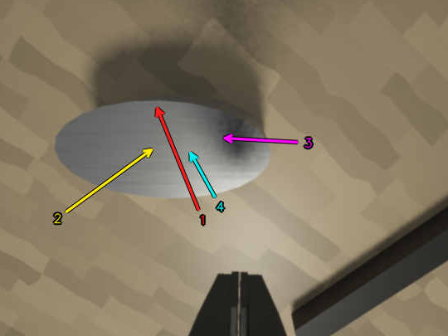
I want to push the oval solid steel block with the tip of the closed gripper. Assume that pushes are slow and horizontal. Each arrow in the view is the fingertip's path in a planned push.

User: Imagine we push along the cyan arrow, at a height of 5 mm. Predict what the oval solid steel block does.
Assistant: It slides along with almost no turn.
